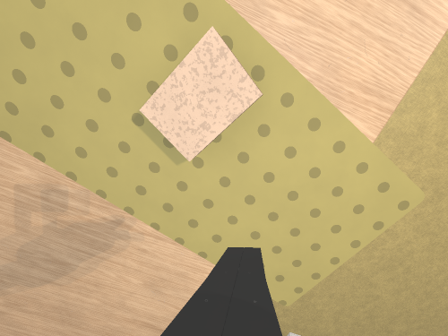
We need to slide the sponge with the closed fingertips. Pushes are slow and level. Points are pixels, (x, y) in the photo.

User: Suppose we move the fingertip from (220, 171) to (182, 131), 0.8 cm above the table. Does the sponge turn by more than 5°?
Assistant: Yes.
